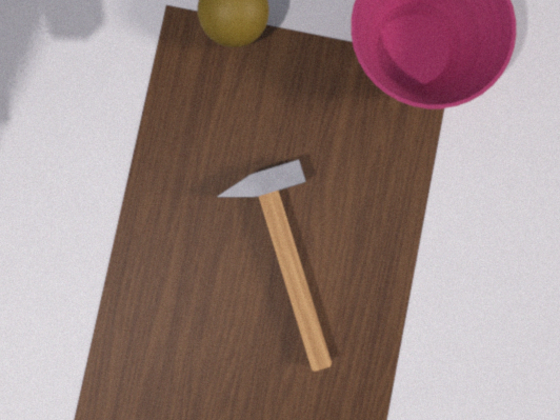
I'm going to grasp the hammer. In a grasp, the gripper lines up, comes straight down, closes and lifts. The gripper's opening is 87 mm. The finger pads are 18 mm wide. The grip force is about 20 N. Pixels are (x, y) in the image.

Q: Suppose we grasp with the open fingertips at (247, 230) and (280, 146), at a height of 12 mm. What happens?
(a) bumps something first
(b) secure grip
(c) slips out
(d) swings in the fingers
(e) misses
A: b
